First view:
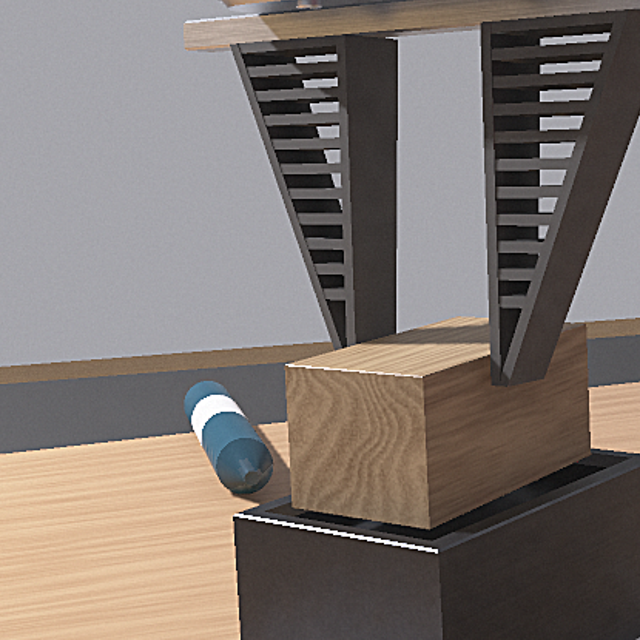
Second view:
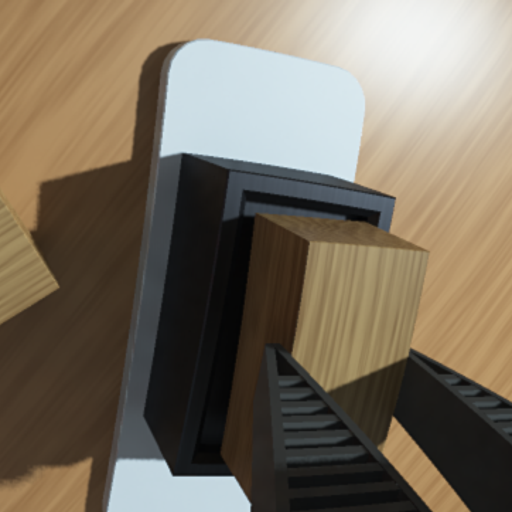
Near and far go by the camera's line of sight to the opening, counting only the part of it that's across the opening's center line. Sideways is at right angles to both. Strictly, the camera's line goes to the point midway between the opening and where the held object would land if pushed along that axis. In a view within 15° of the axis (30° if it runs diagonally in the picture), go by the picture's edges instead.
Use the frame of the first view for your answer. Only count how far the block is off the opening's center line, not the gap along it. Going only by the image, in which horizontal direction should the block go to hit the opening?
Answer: Rightward

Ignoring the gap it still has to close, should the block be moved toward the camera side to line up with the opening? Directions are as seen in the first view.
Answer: Yes
